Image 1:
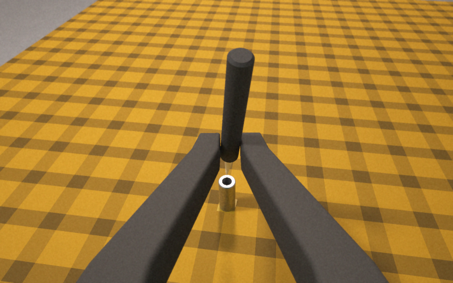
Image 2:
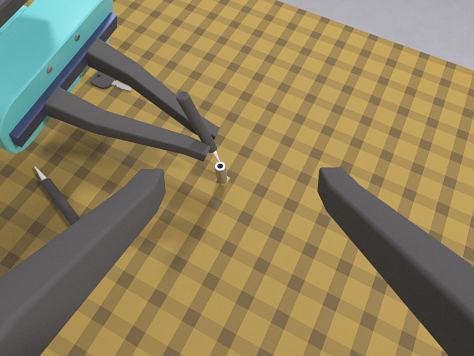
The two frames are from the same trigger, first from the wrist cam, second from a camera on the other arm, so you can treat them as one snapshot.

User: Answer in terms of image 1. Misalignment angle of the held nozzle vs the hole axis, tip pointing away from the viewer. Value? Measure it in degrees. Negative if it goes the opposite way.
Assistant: 12

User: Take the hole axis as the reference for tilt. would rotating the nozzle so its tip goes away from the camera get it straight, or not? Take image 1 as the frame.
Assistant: no

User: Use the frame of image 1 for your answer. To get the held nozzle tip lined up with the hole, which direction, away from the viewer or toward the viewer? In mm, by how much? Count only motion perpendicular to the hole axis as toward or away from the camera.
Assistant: 0.0 mm
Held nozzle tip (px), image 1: [226, 173]
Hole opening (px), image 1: [226, 181]
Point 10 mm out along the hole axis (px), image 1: [226, 169]
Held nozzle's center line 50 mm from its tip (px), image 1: [233, 116]
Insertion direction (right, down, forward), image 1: [0.01, 0.71, 0.70]
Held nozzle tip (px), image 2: [219, 161]
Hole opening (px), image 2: [220, 166]
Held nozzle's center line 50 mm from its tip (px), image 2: [198, 125]
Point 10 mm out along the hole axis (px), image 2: [219, 159]
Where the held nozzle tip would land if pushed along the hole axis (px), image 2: [220, 166]
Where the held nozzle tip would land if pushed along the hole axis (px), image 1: [226, 181]

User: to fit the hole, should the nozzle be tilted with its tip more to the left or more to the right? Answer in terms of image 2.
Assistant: left

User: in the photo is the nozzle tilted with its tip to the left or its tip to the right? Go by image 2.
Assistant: right
